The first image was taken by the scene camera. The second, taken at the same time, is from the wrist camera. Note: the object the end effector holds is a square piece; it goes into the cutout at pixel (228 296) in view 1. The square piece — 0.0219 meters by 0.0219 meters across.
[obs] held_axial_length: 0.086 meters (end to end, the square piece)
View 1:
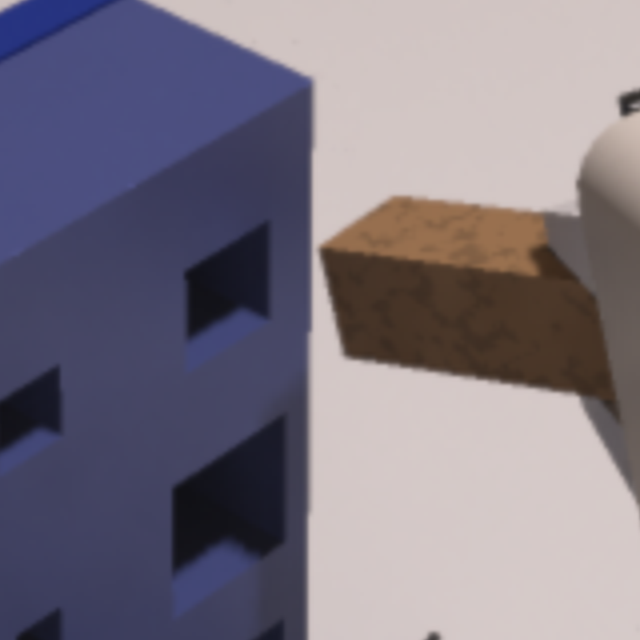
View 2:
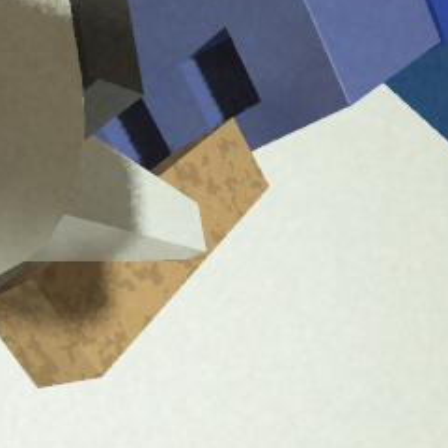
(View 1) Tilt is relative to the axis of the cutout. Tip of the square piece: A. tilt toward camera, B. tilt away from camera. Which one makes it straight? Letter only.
A
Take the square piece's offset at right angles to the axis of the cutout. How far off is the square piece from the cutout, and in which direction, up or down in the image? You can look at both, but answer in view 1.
14.6 mm up
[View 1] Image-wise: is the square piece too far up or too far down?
Too far up
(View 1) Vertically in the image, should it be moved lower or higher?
Lower
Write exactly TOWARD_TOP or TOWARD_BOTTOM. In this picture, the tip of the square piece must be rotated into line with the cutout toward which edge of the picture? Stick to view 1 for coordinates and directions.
TOWARD_TOP
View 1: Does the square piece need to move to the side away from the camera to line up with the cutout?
No
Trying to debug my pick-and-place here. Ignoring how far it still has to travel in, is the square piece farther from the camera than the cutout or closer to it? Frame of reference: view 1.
Farther
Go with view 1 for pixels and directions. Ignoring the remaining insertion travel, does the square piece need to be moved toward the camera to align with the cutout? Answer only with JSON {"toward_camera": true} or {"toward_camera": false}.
{"toward_camera": true}
